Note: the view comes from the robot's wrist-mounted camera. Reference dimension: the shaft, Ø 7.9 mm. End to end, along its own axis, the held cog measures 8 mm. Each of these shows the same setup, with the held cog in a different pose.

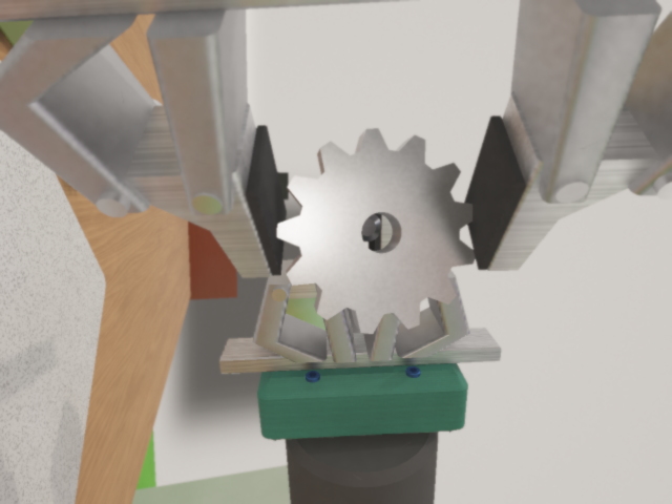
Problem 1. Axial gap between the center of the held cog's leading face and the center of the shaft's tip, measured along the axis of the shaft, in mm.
Hard to tell when looking along the axis: roughly 8 to 20 mm. A side view would settle it.

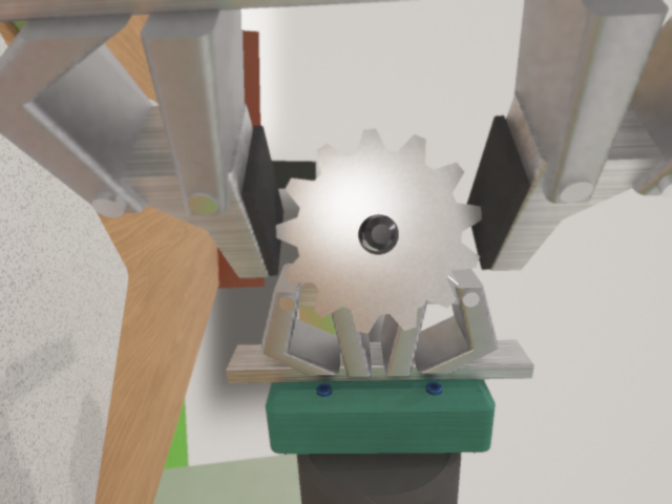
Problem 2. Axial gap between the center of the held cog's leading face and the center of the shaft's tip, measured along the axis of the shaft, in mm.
Hard to tell when looking along the axis: roughly 0 to 7 mm. A side view would settle it.

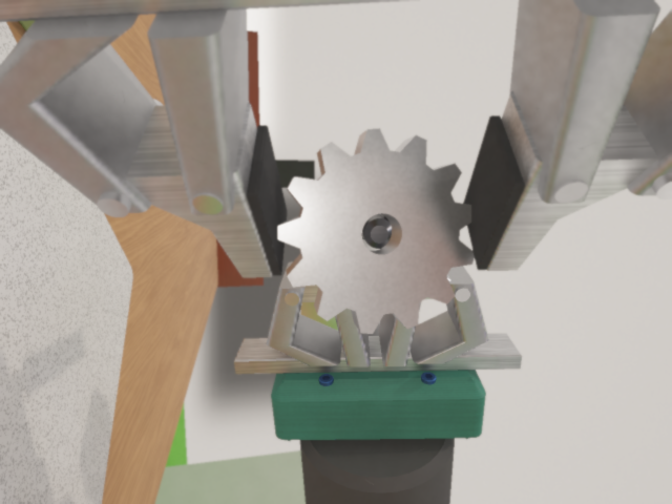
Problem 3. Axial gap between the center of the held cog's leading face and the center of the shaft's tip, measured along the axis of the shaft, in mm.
Hard to tell when looking along the axis: roughly 5 to 17 mm. A side view would settle it.

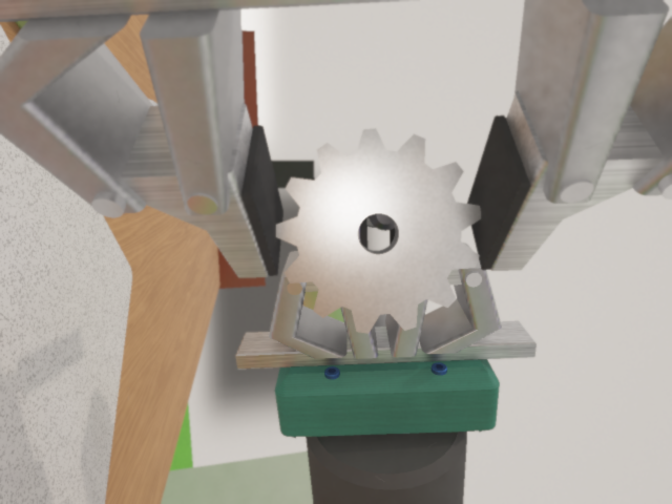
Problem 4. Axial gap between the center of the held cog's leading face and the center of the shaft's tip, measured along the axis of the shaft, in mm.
Hard to tell when looking along the axis: roughly 0 to 11 mm. A side view would settle it.

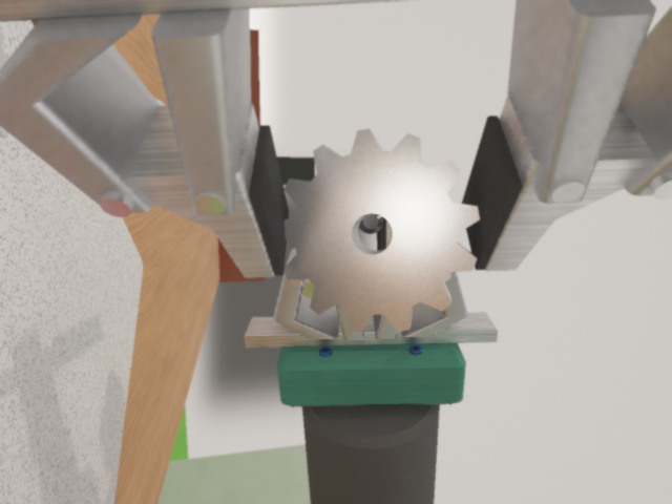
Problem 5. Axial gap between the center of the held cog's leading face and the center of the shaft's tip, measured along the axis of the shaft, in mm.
Hard to tell when looking along the axis: roughly 23 to 37 mm. A side view would settle it.

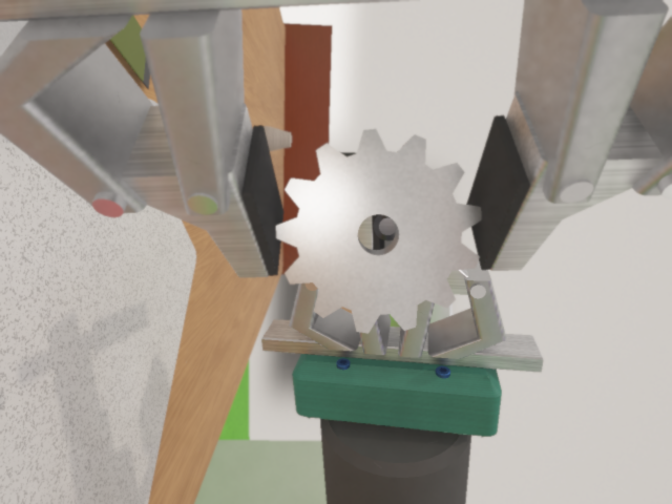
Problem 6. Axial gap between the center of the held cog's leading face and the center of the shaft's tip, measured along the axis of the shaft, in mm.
Hard to tell when looking along the axis: roughly 10 to 22 mm. A side view would settle it.

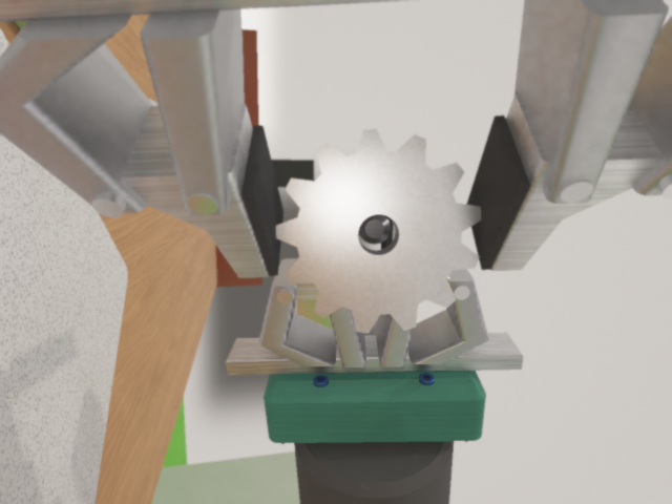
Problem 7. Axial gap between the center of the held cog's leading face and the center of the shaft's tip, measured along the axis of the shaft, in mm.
Hard to tell when looking along the axis: roughly 1 to 12 mm. A side view would settle it.
